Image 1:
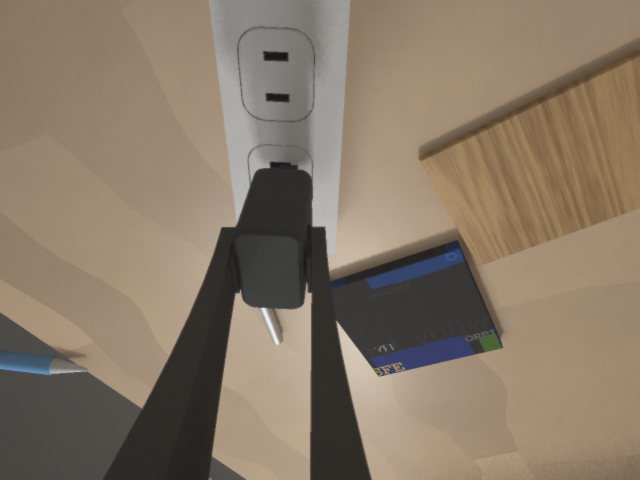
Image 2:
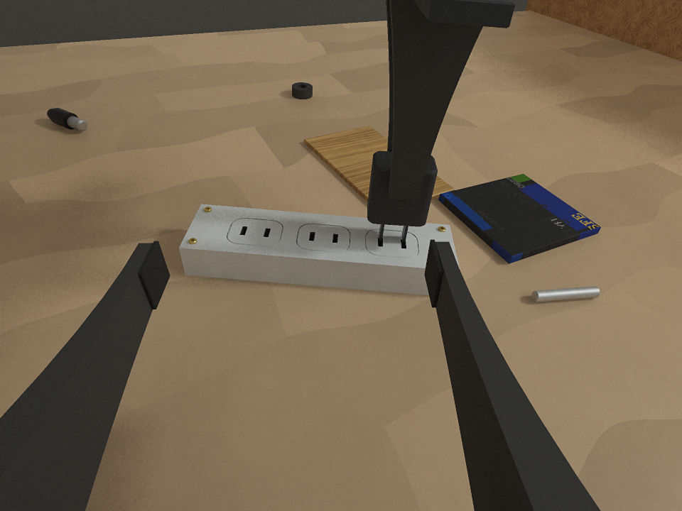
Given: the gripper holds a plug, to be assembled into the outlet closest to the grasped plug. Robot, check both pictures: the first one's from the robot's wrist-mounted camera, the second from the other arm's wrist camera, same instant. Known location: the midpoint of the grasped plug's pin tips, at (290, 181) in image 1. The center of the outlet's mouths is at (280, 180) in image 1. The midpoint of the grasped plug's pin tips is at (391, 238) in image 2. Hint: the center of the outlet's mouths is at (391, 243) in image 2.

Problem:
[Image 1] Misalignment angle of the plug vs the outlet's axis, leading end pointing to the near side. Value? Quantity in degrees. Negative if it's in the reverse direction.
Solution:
-0.6
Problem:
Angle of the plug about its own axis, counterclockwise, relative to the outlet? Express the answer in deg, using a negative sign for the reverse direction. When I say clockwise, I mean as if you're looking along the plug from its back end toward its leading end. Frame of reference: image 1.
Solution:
+1.1
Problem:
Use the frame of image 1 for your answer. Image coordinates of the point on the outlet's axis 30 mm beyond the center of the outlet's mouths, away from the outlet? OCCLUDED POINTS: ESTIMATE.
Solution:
(268, 232)
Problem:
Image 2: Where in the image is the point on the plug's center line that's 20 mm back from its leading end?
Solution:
(396, 209)
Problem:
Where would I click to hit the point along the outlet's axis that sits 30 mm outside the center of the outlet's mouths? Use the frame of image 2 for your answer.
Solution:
(400, 197)
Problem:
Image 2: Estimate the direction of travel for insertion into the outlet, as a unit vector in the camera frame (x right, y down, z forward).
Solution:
[-0.07, 0.75, 0.66]
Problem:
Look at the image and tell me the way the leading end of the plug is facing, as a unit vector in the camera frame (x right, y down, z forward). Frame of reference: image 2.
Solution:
[-0.06, 0.75, 0.66]
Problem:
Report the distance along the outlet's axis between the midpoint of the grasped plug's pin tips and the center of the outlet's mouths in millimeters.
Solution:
0.2 mm
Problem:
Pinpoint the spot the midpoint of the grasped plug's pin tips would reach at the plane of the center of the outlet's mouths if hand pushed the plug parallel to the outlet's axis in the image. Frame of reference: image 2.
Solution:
(391, 239)
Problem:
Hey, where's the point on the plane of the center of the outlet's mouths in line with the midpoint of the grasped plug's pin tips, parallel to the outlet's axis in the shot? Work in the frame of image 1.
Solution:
(290, 181)
